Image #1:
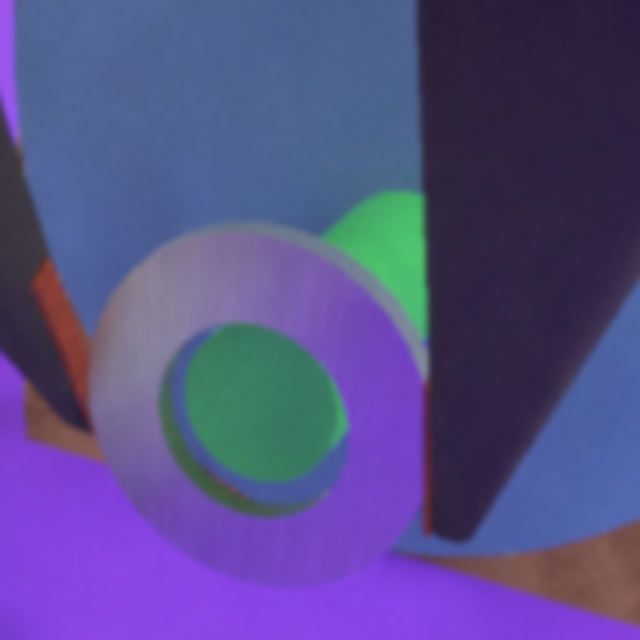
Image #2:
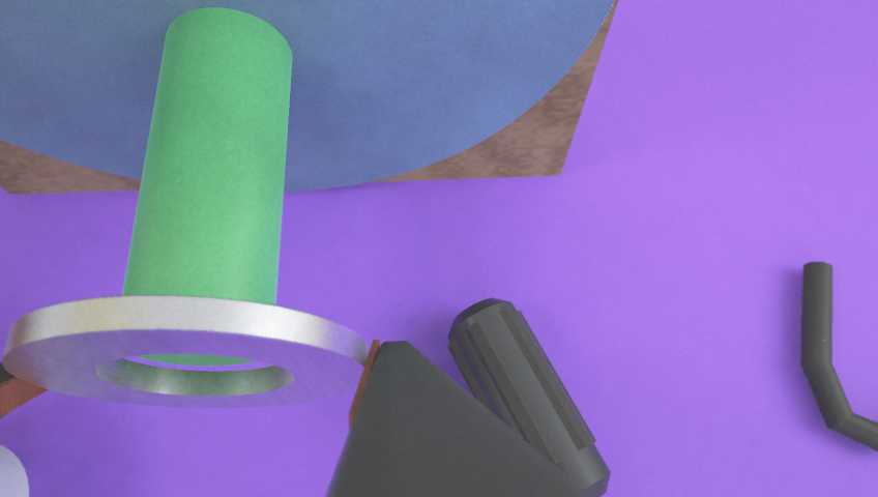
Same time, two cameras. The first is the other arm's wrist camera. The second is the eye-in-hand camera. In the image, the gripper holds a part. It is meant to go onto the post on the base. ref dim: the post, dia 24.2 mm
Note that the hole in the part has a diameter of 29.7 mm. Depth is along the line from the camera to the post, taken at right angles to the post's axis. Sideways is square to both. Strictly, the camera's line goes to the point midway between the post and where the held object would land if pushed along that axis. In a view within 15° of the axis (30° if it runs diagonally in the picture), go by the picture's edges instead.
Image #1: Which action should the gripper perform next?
It's lined up and straight, so slide it straight on.
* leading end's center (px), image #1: (263, 411)
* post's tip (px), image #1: (258, 406)
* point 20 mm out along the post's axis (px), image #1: (199, 467)
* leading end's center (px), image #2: (202, 349)
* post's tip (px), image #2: (196, 348)
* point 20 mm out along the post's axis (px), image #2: (181, 478)
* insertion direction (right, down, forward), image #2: [-0.04, -0.91, 0.40]
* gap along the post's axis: 0.2 mm
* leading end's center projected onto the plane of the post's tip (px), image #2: (202, 348)
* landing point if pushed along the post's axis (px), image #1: (264, 411)
